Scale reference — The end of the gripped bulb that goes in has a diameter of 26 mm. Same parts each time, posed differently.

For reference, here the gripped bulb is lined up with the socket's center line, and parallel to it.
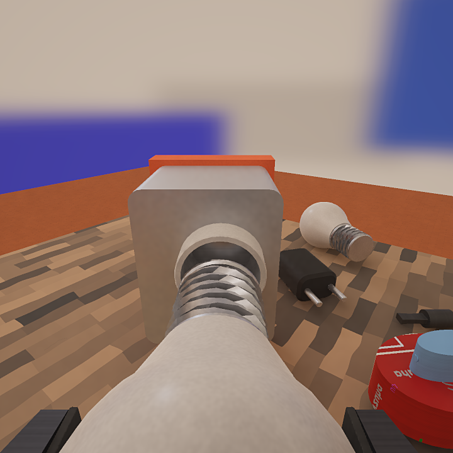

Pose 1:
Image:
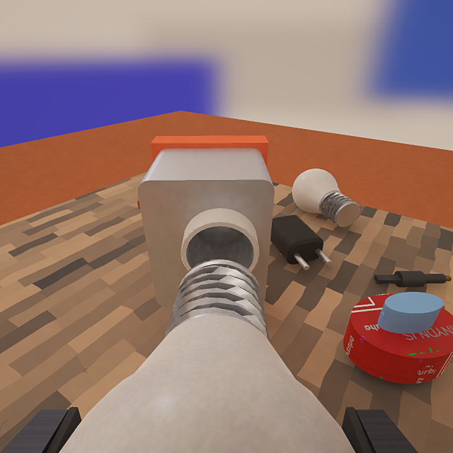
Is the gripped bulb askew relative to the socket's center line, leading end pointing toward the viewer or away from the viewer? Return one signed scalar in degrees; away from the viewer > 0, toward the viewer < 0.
9
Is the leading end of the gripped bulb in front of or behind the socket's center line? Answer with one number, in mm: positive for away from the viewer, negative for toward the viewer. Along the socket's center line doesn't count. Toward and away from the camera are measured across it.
-6
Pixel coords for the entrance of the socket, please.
x=220, y=255
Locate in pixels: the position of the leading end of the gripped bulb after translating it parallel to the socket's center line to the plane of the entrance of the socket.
x=220, y=243

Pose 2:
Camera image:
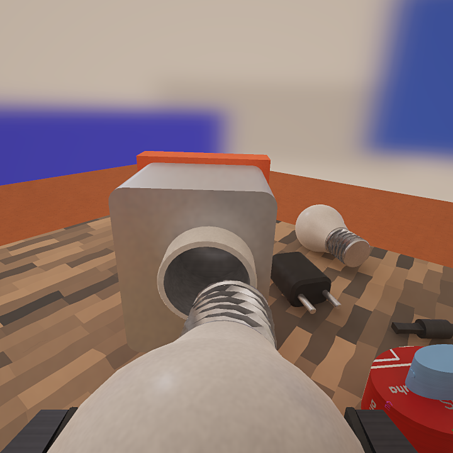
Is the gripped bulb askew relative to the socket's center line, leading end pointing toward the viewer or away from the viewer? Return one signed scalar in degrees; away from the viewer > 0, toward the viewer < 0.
11
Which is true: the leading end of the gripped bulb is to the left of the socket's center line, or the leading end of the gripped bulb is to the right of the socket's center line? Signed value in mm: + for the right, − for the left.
8
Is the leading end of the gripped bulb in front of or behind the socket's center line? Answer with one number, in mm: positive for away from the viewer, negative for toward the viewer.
9
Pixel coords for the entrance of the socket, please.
x=206, y=285
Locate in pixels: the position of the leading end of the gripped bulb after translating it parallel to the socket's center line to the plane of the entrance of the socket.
x=231, y=310
